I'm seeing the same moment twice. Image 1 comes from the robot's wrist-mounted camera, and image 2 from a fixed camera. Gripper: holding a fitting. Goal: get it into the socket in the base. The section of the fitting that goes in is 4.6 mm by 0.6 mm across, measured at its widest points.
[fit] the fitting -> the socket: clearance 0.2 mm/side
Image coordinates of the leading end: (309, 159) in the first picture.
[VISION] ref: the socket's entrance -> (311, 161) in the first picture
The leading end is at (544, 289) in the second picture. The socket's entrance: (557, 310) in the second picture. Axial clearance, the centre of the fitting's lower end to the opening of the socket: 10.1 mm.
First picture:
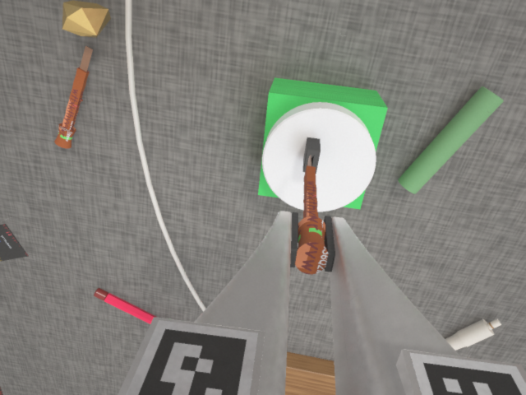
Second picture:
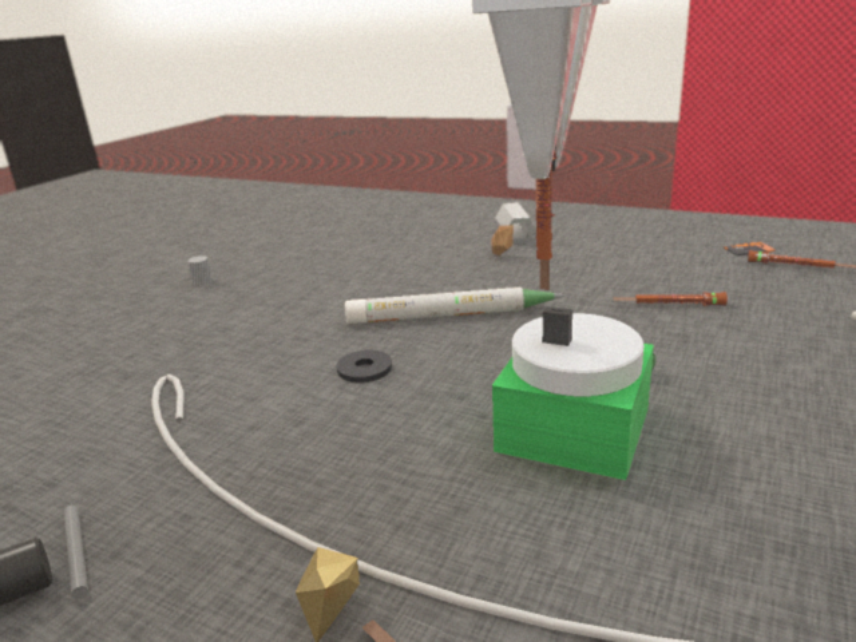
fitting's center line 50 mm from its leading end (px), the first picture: (310, 219)
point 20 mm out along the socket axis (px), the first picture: (311, 181)
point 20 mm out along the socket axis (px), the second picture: (558, 268)
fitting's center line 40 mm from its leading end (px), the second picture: (543, 199)
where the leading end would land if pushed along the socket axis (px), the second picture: (544, 310)
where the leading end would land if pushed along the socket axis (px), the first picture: (309, 150)
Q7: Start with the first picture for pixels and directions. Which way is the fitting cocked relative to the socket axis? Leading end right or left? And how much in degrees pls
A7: left, 1°
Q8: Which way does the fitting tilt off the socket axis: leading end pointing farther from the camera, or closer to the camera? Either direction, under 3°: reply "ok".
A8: ok
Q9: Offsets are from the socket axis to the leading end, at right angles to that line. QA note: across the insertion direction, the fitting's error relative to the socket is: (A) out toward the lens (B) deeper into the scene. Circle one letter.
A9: A
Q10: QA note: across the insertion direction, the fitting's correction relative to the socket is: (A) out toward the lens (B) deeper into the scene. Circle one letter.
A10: B
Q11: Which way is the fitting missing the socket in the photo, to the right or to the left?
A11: It's missing it to the left.
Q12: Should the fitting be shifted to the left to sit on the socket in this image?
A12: No
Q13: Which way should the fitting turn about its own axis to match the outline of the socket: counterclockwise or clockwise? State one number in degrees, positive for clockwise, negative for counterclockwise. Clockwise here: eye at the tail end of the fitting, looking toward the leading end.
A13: -4
